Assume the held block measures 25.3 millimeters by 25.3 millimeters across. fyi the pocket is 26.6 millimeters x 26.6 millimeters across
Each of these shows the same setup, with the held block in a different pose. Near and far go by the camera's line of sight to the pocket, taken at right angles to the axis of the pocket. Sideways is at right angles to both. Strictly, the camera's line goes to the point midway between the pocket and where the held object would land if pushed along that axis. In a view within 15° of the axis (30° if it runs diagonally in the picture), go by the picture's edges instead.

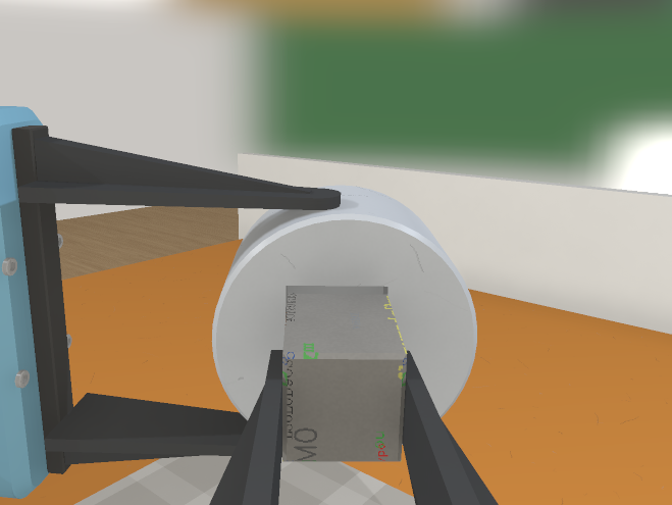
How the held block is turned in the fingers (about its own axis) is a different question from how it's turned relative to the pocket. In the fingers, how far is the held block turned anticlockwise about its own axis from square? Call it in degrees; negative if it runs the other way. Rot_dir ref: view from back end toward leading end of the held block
0
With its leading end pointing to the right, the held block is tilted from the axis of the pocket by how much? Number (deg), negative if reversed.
0
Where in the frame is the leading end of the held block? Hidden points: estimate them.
(336, 338)

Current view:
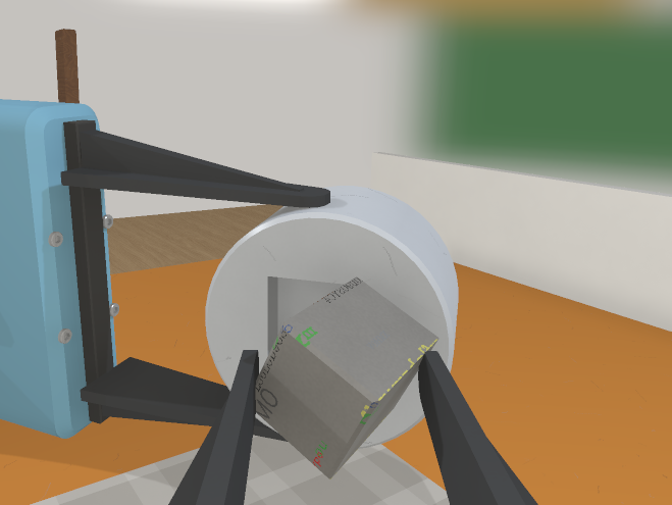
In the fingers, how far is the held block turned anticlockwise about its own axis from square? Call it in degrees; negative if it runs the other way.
-25
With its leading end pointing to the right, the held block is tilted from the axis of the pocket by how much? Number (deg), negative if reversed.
+16
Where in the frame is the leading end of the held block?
(377, 341)

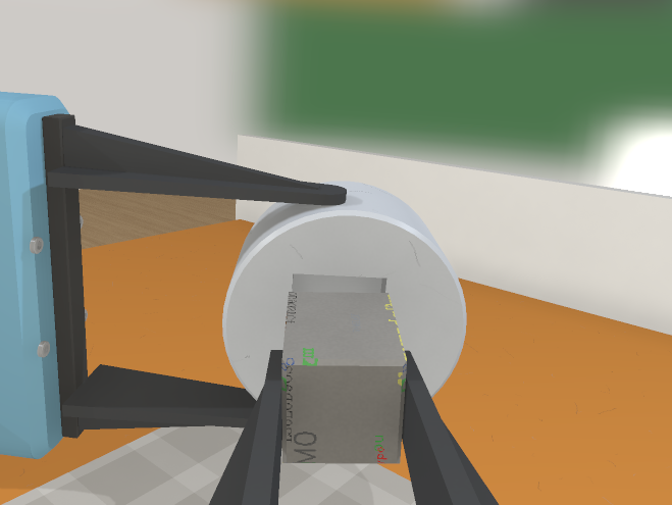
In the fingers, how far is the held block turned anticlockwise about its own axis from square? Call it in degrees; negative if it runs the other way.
0
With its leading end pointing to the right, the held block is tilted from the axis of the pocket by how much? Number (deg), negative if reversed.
+1
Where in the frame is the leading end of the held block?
(337, 335)

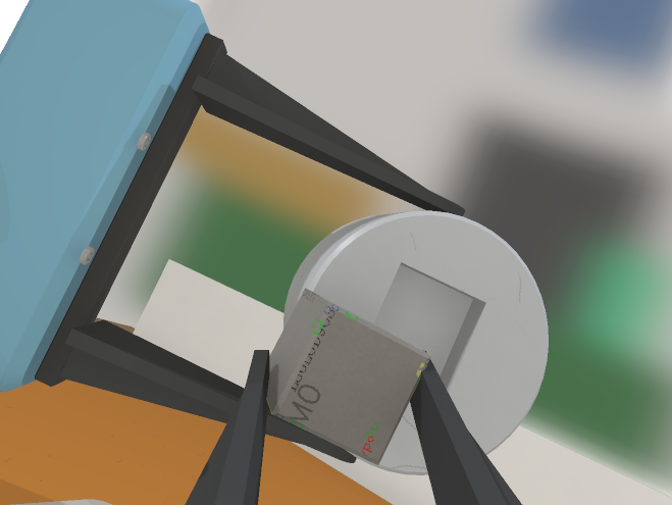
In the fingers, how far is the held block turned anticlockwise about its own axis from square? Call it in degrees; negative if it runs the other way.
-27
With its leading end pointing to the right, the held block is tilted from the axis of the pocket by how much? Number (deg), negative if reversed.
-2
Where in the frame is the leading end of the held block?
(324, 352)

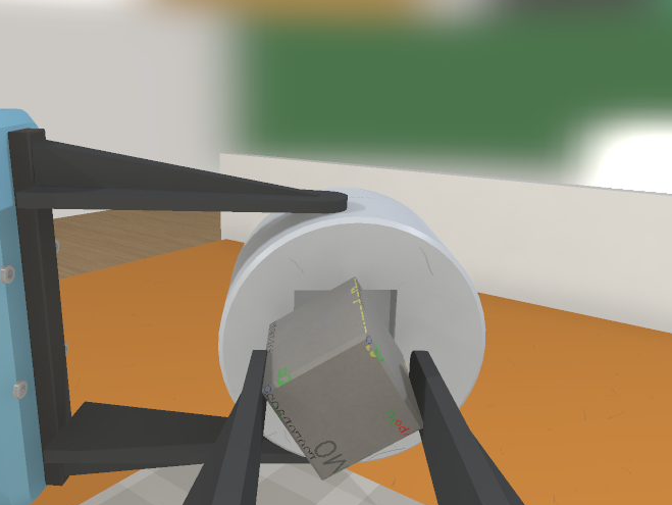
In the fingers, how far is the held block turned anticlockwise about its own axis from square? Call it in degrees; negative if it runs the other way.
+32
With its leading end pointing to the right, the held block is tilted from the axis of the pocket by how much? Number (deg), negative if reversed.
+2
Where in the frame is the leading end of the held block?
(336, 338)

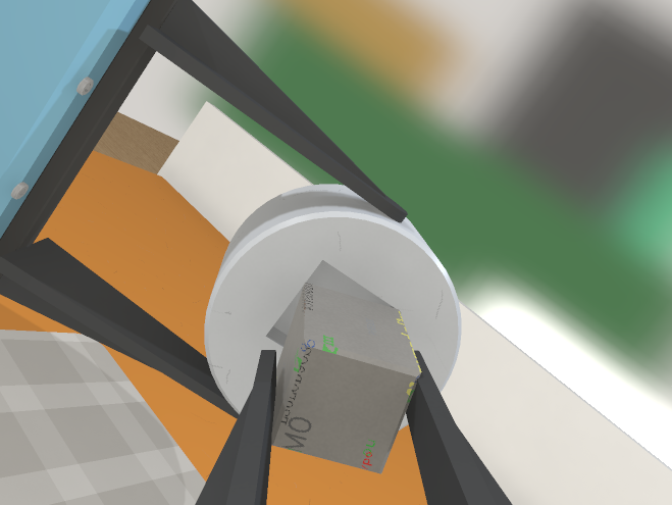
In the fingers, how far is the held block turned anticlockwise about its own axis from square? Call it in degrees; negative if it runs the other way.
-17
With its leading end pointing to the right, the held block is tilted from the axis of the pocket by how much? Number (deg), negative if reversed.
+2
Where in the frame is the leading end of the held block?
(336, 338)

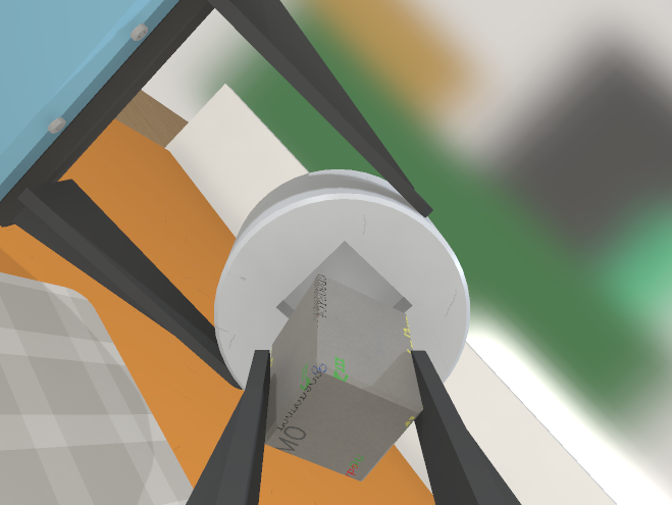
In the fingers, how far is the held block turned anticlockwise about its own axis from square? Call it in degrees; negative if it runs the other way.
-28
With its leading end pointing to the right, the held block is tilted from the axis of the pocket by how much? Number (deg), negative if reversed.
+3
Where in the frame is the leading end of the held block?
(338, 327)

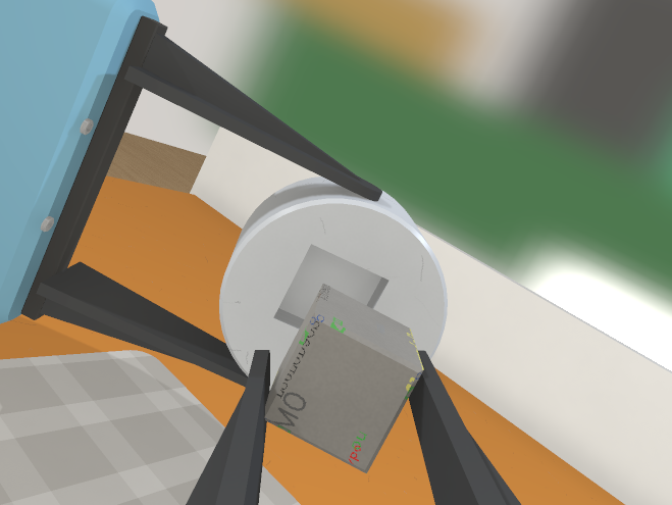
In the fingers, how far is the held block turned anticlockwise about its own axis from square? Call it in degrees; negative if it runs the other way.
-26
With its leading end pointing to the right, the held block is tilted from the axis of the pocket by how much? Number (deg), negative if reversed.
+3
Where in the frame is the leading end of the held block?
(344, 347)
